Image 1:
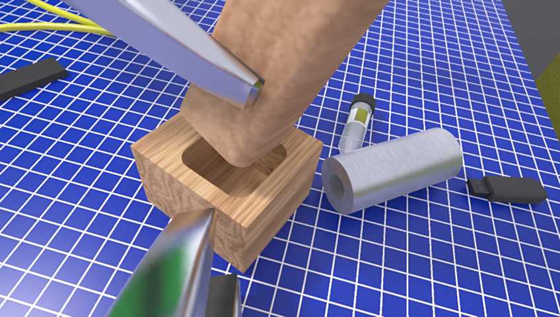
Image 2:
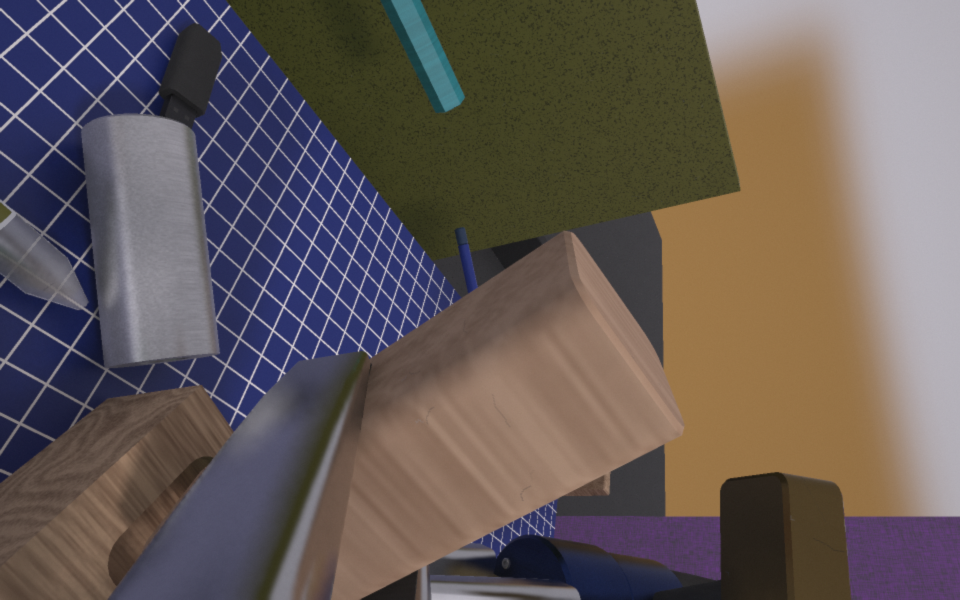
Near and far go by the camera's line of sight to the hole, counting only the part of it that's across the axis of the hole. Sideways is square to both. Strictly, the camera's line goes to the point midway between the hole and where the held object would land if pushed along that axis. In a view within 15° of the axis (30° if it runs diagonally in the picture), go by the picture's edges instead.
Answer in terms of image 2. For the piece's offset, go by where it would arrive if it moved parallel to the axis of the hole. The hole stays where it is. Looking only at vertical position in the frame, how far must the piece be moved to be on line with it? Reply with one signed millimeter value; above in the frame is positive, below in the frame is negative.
+1 mm

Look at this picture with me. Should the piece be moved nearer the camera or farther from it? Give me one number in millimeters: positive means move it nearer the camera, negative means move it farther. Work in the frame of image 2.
-3 mm

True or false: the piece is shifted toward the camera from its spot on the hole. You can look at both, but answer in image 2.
True

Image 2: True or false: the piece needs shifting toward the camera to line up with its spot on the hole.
False

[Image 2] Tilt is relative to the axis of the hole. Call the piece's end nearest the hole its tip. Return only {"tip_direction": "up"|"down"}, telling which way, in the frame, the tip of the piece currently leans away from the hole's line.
{"tip_direction": "down"}

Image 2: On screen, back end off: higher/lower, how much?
Higher, 23°

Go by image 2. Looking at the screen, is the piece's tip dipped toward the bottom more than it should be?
Yes
